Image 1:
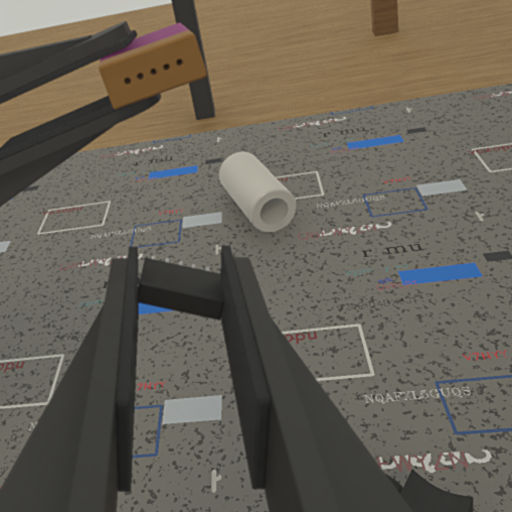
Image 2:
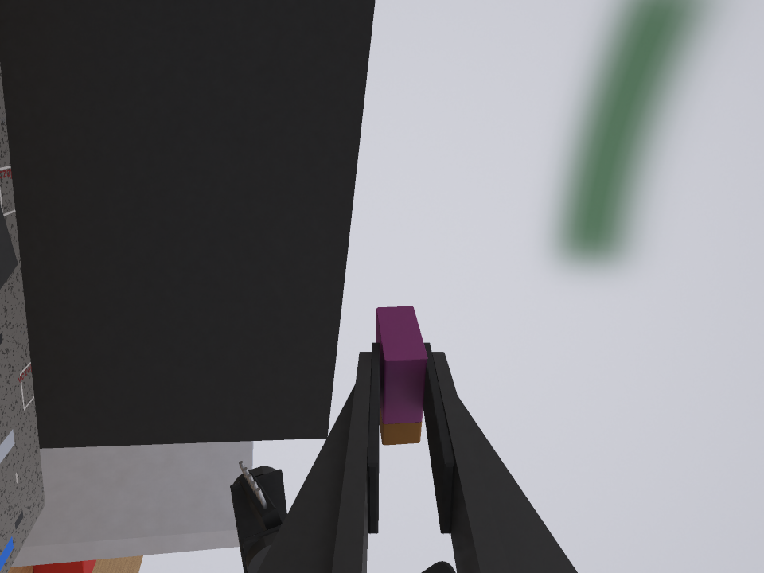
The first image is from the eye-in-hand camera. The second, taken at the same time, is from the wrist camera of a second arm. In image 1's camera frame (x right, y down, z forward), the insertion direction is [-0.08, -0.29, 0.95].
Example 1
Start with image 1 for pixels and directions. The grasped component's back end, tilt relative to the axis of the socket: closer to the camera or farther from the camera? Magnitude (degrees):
closer, 9°
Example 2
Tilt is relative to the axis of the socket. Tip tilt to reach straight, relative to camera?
9° toward the camera.
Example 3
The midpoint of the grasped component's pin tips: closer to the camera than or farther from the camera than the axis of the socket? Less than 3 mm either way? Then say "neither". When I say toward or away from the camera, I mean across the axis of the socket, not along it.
farther
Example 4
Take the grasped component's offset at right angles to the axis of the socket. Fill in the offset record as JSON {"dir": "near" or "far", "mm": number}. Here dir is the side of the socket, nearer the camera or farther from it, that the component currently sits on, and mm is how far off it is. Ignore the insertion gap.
{"dir": "far", "mm": 34.4}
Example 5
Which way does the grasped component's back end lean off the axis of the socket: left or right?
left
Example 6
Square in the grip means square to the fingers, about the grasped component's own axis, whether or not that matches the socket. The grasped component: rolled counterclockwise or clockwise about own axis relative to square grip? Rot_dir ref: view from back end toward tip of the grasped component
clockwise
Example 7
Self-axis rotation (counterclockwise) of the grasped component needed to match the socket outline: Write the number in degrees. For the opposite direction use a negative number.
+31
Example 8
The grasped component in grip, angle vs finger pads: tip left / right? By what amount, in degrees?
right, 3°
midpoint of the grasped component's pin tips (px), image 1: (180, 263)
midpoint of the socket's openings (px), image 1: (153, 72)
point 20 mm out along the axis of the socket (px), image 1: (161, 92)
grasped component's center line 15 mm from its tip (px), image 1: (180, 293)
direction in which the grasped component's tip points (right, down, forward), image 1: [0.03, -0.16, 0.99]
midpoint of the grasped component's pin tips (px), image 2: (249, 475)
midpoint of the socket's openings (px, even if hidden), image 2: (396, 413)
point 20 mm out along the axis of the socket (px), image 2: (393, 470)
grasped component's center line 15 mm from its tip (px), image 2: (266, 518)
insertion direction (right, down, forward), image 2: [0.02, -0.86, -0.51]
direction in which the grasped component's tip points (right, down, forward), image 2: [-0.16, -0.87, -0.47]
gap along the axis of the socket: 9.2 mm
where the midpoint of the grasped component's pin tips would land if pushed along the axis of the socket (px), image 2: (244, 447)
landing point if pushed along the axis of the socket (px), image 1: (176, 242)
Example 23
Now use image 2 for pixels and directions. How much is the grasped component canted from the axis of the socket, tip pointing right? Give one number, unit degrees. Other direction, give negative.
-10
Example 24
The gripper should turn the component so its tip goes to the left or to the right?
So the tip goes to the right.
